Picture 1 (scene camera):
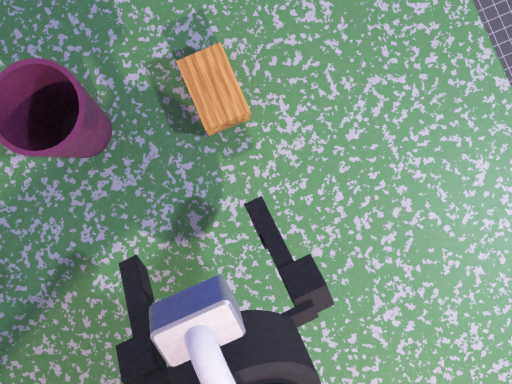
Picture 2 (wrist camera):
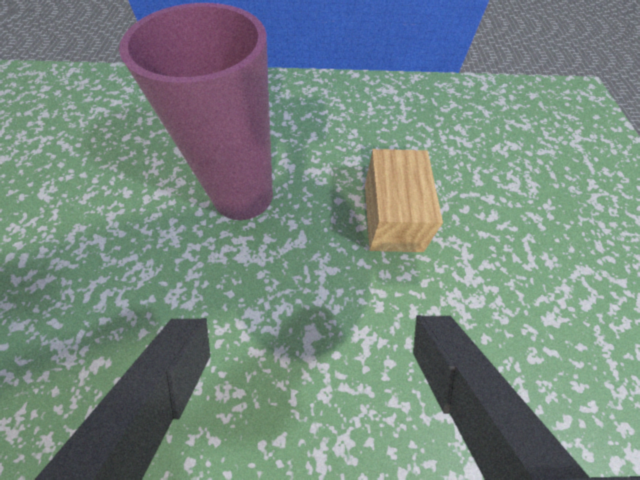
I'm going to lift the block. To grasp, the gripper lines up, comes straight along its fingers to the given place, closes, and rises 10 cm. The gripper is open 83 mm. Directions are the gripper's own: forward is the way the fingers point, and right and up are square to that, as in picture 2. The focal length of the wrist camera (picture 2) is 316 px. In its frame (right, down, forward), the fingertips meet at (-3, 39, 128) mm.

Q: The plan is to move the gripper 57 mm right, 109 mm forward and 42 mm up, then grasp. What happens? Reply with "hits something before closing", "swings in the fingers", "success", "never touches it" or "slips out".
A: success

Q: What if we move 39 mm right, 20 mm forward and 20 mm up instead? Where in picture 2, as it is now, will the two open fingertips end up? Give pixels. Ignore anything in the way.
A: (307, 270) and (489, 269)

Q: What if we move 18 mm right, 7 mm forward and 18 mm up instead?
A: (255, 288) and (455, 286)

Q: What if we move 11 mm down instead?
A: (211, 360) and (412, 357)

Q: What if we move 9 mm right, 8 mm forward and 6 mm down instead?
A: (238, 339) and (428, 336)
